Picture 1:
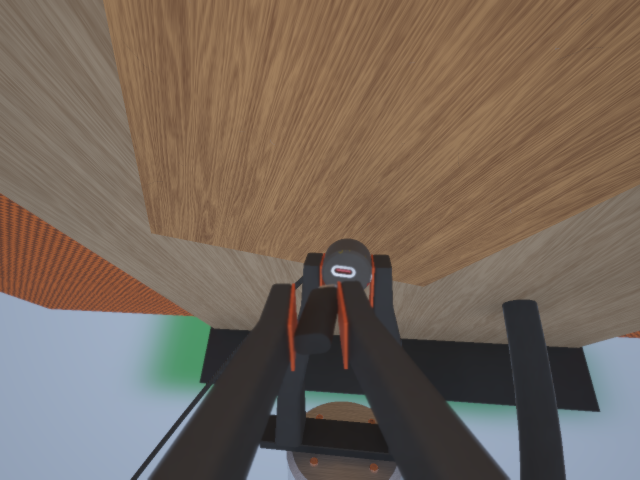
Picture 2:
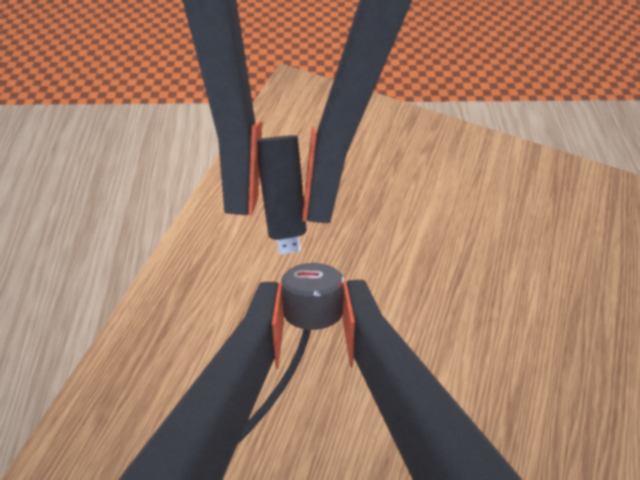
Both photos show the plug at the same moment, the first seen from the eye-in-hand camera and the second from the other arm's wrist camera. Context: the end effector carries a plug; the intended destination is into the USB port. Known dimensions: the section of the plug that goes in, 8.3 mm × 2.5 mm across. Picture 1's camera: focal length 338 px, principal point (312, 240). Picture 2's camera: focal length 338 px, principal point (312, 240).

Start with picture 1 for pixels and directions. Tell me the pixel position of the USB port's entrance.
(343, 271)
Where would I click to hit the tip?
(327, 287)
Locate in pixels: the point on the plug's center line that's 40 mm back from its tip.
(310, 343)
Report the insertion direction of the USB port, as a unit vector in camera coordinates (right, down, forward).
[0.13, -0.36, 0.92]
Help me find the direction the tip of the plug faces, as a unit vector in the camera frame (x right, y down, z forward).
[0.18, -0.35, 0.92]
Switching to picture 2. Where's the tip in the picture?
(289, 252)
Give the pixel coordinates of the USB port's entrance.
(308, 274)
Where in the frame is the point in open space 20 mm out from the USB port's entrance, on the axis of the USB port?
(306, 225)
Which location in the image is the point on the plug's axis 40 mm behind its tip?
(276, 138)
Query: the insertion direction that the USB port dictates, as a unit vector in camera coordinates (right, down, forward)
[0.02, 0.91, 0.41]
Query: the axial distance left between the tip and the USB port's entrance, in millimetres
11 mm
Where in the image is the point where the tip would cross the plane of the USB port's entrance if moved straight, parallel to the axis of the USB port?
(291, 278)
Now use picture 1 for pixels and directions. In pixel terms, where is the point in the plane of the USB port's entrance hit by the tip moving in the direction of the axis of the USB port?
(329, 275)
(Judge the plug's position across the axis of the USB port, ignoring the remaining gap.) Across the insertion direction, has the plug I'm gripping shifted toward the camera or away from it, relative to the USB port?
It has shifted away from the camera.
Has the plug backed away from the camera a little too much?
Yes
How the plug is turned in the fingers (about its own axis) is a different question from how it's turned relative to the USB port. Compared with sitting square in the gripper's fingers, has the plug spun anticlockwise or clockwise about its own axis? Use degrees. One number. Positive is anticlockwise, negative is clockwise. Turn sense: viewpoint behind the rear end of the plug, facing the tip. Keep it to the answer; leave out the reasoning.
13.1
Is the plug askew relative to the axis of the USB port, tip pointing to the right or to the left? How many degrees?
Right, 3.1°
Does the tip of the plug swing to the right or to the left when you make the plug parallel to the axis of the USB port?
Left
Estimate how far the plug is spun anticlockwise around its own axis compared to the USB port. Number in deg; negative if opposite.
20.0
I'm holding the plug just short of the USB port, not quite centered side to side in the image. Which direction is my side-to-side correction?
Rightward.
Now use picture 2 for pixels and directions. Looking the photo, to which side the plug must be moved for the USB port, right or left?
Right
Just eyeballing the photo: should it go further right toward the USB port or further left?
It should go further right.
